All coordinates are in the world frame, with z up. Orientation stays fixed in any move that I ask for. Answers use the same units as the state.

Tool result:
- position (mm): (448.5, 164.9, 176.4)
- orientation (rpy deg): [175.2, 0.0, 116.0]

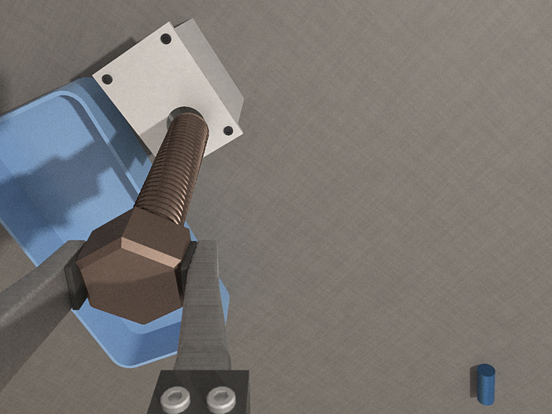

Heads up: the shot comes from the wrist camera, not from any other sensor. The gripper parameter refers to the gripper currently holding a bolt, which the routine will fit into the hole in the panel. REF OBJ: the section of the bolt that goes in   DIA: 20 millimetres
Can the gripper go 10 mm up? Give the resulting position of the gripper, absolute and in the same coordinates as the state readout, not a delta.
(448.5, 164.9, 186.4)
